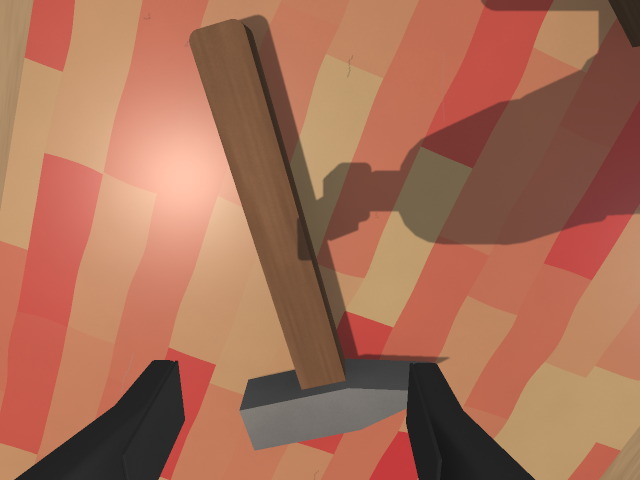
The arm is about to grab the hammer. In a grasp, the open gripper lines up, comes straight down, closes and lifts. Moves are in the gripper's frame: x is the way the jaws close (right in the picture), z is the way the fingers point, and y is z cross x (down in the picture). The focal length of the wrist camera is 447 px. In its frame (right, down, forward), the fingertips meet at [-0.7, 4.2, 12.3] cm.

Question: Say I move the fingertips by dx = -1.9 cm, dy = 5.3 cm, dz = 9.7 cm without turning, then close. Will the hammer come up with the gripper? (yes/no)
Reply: no

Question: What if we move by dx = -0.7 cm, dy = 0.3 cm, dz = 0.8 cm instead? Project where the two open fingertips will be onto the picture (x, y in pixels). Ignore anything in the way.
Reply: [167, 383] and [377, 385]

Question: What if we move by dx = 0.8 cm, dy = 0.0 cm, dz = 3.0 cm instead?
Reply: [233, 335] and [417, 337]
